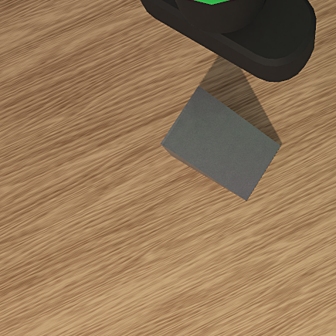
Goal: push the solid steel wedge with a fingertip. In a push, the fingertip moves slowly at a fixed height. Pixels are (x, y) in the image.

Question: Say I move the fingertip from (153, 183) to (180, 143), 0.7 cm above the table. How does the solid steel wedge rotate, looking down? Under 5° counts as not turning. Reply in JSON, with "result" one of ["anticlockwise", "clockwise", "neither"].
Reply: {"result": "clockwise"}
